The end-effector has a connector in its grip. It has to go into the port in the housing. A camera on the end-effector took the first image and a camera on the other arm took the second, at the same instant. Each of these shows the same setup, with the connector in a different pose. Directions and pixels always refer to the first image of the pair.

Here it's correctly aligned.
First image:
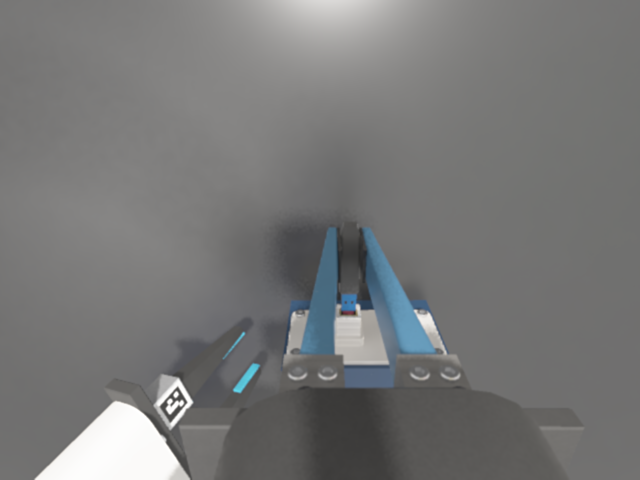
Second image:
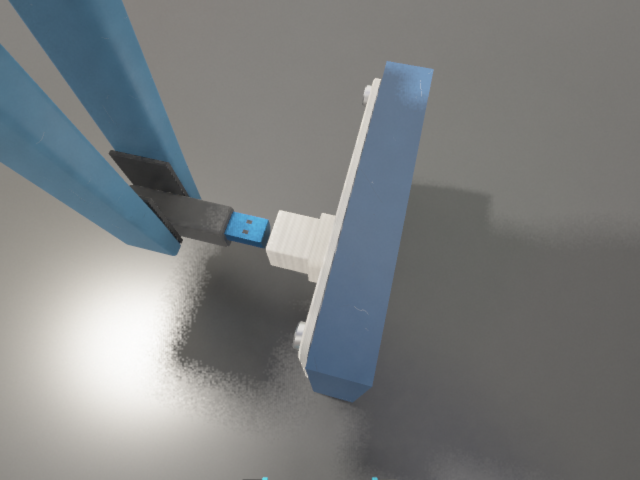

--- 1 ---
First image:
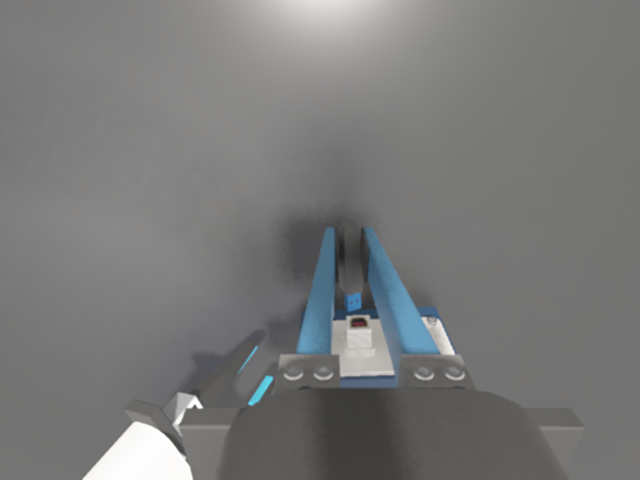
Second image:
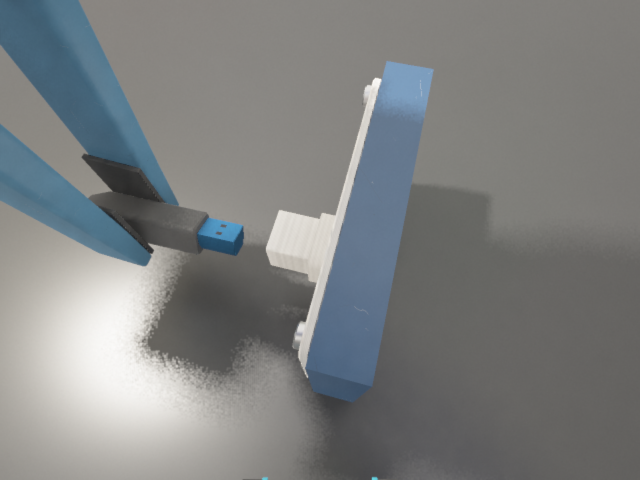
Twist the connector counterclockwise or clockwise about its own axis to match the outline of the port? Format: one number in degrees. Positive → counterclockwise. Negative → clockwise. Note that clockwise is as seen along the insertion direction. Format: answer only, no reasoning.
-22
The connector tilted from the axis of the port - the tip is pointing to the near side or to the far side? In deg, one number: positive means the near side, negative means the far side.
0
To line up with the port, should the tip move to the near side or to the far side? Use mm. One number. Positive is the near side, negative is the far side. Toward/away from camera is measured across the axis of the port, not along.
0.5
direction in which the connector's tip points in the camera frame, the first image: [0.07, 0.90, 0.42]

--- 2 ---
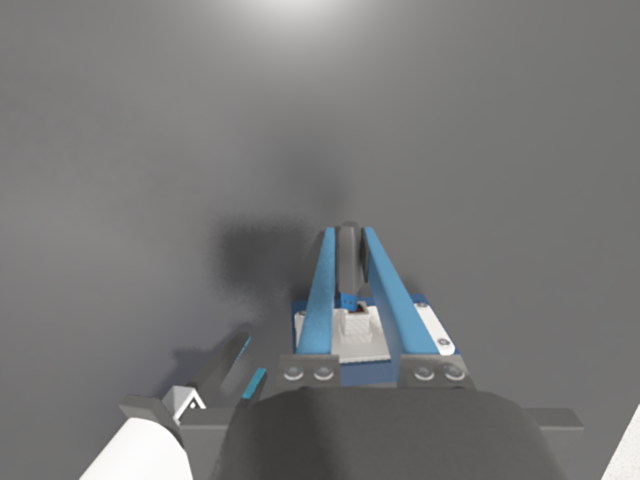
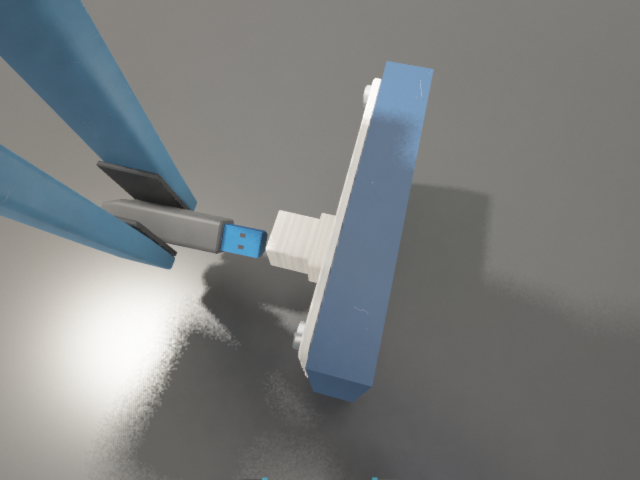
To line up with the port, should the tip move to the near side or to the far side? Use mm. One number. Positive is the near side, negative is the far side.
-2.3
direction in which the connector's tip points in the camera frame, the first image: [0.04, 0.91, 0.42]

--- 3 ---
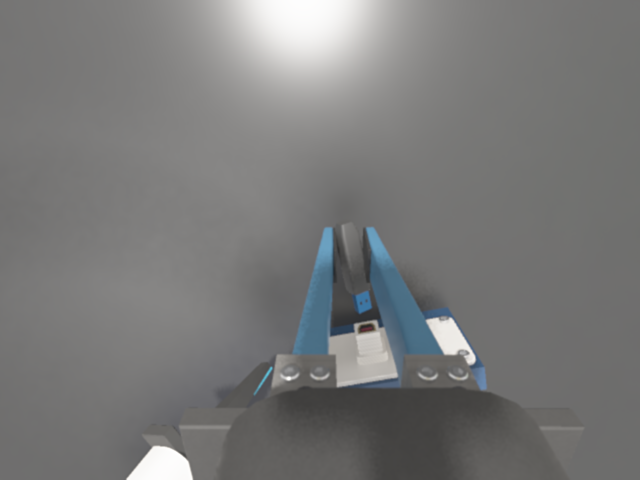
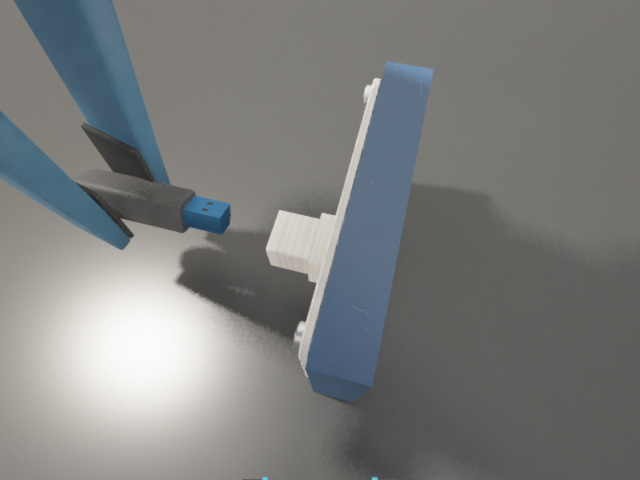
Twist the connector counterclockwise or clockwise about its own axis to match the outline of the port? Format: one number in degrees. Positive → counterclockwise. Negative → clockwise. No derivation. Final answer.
-26
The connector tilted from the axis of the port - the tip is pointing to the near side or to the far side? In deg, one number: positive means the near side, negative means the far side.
0
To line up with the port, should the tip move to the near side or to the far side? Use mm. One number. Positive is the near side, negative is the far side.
-4.5
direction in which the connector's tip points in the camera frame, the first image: [0.22, 0.93, 0.30]

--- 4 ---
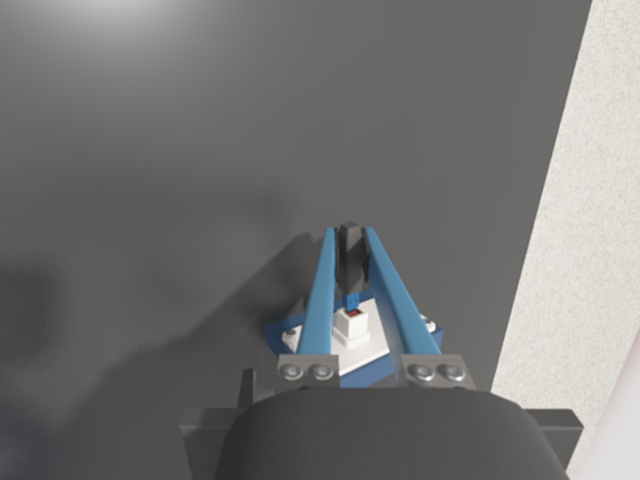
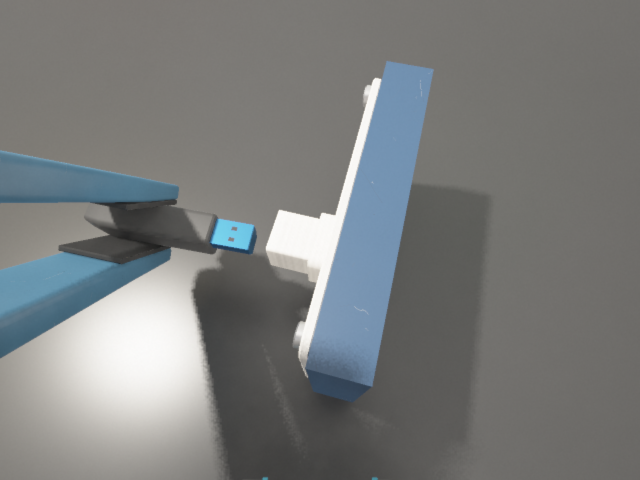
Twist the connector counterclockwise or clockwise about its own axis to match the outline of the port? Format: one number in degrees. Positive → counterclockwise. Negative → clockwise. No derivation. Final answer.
4
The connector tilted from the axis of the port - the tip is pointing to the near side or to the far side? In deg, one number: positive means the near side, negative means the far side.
-4
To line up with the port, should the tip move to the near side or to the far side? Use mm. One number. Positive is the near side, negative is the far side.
-3.3
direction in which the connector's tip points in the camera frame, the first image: [0.03, 0.89, 0.45]

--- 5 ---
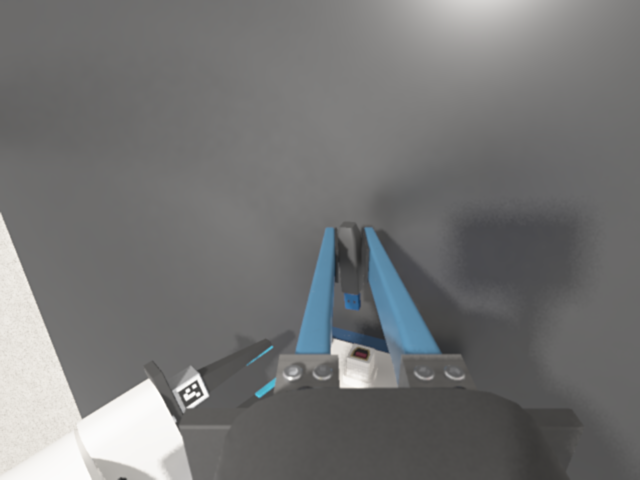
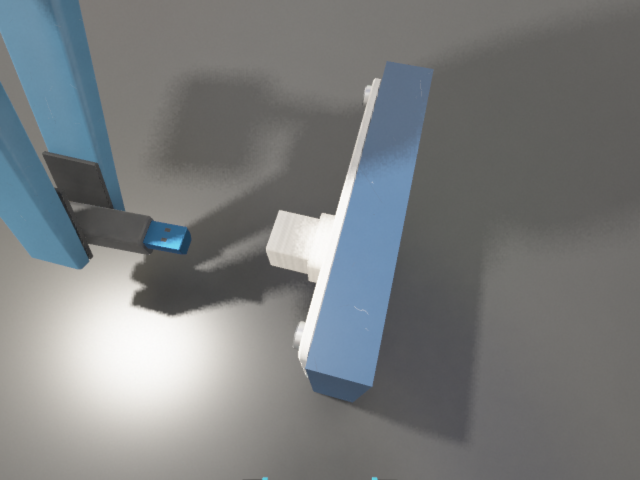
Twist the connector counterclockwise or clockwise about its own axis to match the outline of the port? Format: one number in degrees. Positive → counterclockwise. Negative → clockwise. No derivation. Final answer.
1
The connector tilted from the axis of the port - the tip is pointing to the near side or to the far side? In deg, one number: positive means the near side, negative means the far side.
-2
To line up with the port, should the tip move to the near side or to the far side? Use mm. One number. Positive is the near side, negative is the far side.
6.5
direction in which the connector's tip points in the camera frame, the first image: [0.10, 0.89, 0.44]
